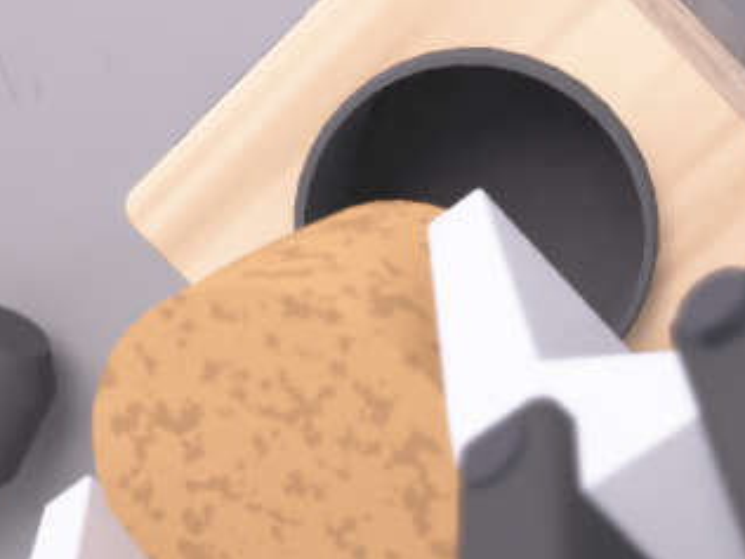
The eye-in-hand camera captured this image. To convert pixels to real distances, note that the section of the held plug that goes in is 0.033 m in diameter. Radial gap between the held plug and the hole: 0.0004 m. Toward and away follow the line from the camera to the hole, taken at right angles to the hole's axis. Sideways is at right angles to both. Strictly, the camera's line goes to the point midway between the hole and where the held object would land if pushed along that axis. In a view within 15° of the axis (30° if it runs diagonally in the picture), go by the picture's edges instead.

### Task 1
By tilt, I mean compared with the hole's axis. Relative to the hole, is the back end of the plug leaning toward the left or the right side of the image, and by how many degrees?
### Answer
Toward the left side, 9 degrees

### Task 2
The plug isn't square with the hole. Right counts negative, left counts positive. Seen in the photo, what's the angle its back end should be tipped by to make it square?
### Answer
-9°

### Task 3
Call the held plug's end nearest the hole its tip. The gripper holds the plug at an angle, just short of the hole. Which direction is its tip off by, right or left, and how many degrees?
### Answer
Right, 9 degrees

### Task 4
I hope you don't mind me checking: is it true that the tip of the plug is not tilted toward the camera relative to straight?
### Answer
No

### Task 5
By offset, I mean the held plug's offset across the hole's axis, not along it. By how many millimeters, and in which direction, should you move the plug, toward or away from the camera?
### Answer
4.6 mm toward the camera

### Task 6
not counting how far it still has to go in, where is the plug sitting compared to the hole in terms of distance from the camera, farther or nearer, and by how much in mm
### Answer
farther, 4.6 mm

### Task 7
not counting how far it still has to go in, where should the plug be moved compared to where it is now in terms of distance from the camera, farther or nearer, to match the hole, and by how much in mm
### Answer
nearer, 4.6 mm
